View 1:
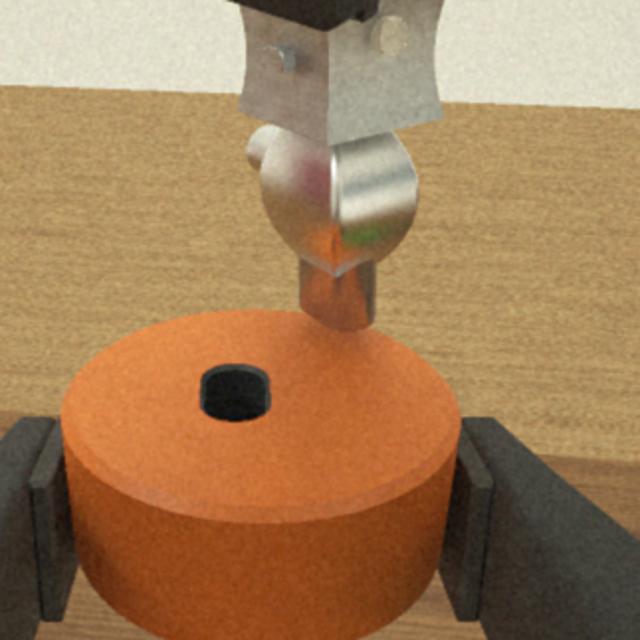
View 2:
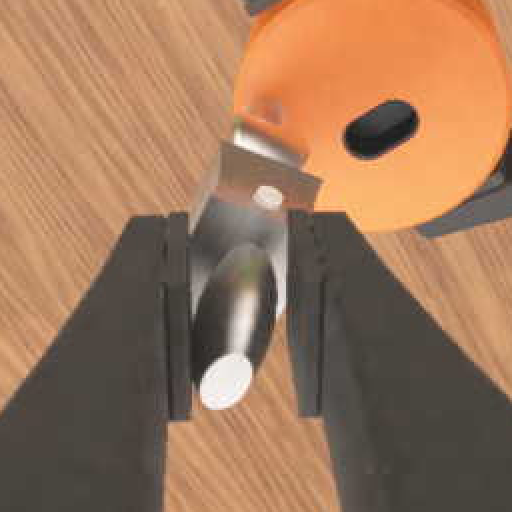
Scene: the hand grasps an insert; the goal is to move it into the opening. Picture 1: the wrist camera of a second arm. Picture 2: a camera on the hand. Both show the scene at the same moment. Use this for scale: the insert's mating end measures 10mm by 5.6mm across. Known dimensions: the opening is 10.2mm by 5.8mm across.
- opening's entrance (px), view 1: (235, 391)
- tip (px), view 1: (336, 313)
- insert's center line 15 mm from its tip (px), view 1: (336, 174)
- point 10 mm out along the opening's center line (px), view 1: (235, 295)
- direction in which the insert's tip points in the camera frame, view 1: [0.06, 0.84, 0.54]
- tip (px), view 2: (257, 125)
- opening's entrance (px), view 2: (380, 130)
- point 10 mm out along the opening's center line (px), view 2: (381, 165)
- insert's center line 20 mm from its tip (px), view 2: (247, 206)
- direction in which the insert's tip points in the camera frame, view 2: [0.08, -0.57, 0.82]
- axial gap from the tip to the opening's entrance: 2.1 mm
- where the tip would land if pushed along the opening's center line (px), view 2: (258, 119)
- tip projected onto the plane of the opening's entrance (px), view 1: (335, 330)
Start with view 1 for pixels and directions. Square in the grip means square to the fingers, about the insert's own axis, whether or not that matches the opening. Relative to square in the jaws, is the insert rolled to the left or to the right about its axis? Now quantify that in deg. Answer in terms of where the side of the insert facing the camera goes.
23° left
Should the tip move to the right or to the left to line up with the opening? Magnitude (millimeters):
9.9 mm left
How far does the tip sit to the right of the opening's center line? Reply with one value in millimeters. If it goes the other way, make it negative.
9.9
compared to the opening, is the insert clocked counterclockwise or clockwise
counterclockwise
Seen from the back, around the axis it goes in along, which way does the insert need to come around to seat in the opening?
Clockwise
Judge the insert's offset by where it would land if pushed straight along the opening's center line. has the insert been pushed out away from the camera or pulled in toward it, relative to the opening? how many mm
pushed out away from the camera, 13.6 mm
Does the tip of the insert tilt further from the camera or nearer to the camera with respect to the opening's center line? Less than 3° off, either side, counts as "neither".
neither
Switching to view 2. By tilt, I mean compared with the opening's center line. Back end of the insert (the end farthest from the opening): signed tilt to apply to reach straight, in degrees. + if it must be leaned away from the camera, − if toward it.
-2°
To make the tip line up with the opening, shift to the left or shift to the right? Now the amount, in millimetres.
16.8 mm right
